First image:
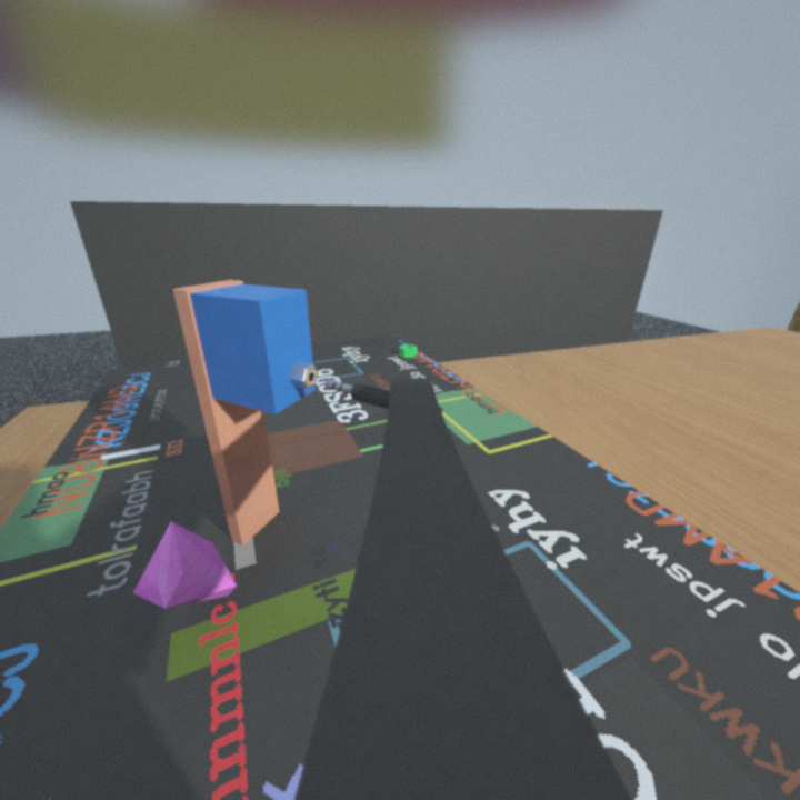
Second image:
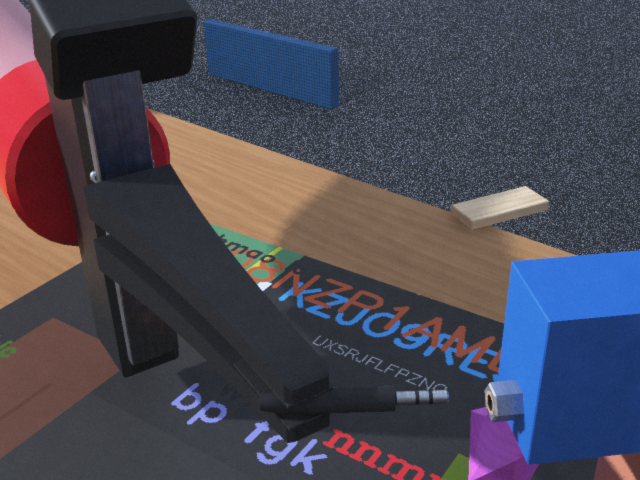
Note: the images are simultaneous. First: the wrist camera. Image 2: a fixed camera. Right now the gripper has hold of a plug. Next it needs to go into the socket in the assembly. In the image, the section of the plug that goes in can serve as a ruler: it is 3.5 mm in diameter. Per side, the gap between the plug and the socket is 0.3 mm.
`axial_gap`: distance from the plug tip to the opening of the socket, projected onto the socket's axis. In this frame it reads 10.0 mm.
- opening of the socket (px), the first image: (311, 377)
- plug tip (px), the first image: (326, 383)
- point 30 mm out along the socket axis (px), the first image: (376, 390)
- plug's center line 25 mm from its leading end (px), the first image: (380, 397)
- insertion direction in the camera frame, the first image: [-0.90, -0.18, 0.39]
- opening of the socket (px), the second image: (490, 402)
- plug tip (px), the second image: (448, 396)
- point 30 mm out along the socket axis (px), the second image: (374, 414)
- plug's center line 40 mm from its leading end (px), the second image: (293, 401)
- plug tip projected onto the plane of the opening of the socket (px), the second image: (486, 393)
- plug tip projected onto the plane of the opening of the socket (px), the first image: (306, 379)
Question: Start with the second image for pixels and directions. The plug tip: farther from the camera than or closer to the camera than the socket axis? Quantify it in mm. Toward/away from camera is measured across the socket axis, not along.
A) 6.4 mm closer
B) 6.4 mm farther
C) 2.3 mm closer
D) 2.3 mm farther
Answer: D
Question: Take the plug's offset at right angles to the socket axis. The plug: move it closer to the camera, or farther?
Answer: Closer
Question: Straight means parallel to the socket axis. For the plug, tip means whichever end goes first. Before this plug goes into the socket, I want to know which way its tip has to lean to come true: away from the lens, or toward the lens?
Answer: Away from the lens
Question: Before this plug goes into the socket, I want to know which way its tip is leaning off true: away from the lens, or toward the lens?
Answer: Toward the lens
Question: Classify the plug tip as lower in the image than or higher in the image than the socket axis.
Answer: higher
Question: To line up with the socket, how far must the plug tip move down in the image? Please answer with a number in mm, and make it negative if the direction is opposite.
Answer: 2.5
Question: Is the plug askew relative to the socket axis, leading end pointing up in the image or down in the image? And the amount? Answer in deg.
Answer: down, 4 degrees
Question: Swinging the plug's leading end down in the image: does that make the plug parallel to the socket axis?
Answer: no
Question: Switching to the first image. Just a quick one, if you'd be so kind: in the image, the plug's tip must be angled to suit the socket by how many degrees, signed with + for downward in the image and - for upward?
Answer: +3°
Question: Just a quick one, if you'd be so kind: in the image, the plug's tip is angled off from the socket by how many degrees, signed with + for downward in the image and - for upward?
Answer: -3°
